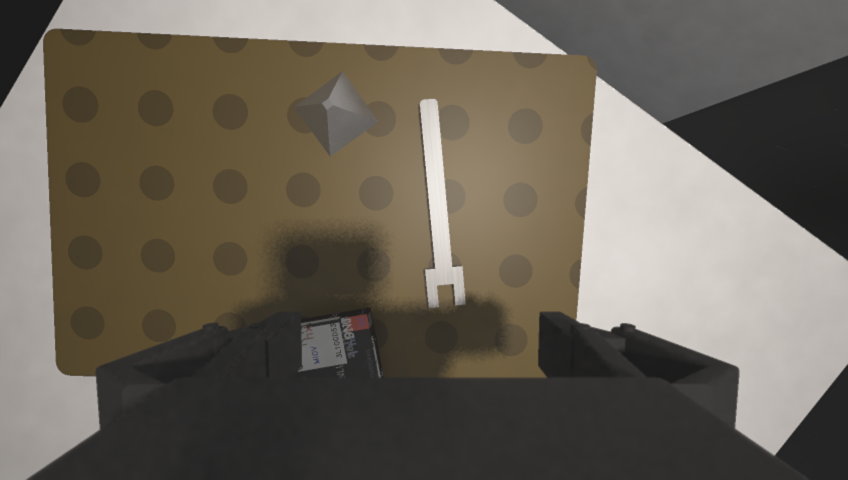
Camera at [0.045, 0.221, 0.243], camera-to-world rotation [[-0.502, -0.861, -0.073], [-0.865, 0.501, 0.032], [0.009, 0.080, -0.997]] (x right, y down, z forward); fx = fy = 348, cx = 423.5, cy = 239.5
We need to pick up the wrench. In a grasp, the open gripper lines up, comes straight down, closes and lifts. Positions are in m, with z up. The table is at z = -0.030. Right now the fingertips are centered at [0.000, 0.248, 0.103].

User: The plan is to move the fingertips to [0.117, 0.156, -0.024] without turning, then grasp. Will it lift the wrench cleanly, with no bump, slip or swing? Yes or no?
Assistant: No

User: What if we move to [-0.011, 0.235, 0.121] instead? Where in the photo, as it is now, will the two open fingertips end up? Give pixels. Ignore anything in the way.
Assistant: [329, 365] and [599, 365]

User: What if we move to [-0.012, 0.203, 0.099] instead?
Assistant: [410, 306] and [641, 306]

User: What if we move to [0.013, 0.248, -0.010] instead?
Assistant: [345, 268] and [478, 268]

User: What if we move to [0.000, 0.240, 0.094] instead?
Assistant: [322, 323] and [546, 323]
